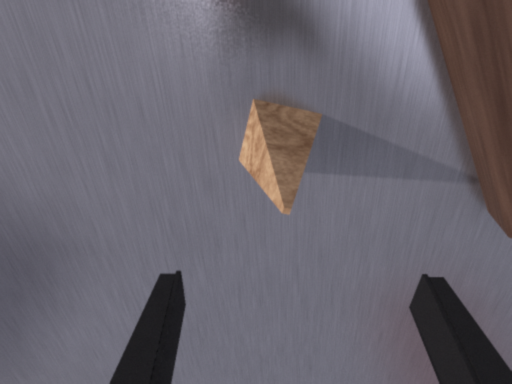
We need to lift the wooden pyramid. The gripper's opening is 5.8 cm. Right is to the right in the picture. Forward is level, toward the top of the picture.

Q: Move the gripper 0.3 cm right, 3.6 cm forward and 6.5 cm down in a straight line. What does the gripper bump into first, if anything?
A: Nothing
